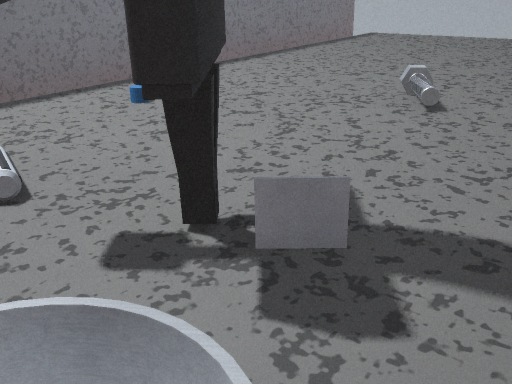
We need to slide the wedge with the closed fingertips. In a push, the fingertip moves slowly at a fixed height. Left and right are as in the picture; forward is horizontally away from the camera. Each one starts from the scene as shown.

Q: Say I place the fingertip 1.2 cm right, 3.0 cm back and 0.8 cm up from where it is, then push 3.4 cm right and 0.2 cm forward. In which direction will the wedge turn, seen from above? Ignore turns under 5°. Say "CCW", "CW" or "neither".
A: CCW

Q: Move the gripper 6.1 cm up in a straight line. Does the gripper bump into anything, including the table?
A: No.

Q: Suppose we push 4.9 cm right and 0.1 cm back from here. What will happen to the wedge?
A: It slides along with almost no turn.
